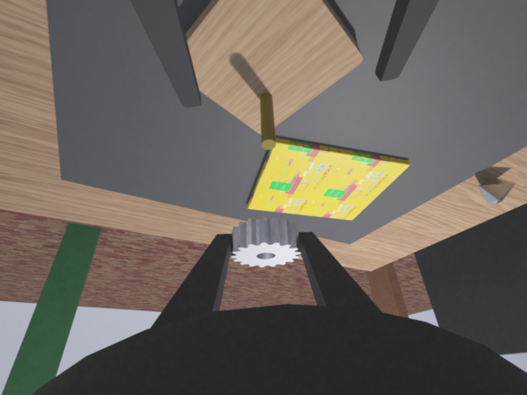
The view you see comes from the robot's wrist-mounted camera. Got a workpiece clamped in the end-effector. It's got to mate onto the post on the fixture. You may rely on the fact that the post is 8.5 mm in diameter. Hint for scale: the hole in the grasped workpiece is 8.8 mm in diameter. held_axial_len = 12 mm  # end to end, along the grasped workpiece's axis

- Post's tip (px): (268, 144)
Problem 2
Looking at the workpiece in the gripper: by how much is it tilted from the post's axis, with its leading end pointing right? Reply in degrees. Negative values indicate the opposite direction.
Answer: -0.3
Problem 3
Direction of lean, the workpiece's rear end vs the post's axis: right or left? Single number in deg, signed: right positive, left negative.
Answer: +0.3
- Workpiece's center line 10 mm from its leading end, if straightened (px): (265, 251)
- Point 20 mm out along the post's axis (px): (270, 171)
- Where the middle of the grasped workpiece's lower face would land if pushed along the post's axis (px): (261, 145)
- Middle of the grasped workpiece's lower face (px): (264, 231)
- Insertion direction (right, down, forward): [-0.03, -0.83, 0.55]
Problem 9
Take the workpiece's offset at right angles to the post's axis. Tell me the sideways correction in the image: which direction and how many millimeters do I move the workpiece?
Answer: Right, 4 mm
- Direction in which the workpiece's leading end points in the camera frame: [-0.04, -0.85, 0.52]
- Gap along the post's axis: 56 mm
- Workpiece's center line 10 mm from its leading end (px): (265, 251)
